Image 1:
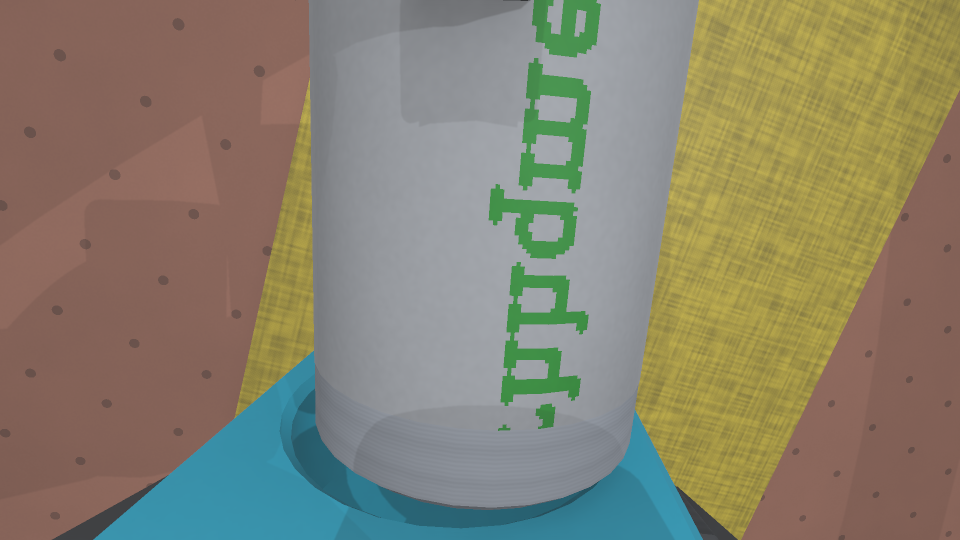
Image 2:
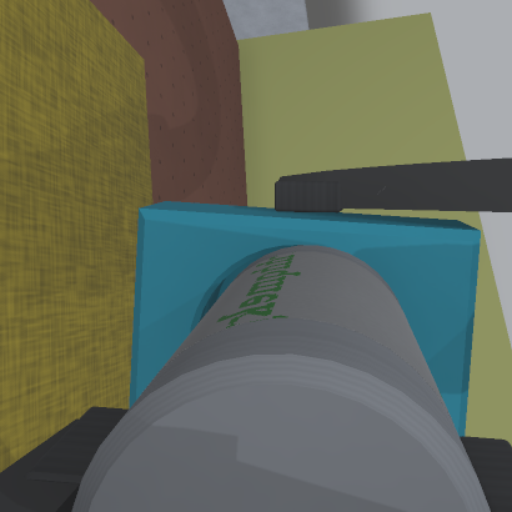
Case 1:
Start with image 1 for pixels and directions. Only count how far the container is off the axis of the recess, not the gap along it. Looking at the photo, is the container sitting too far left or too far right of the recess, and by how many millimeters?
Too far right, 2.9 mm

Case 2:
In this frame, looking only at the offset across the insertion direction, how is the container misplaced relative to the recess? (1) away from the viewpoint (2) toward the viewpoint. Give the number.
2
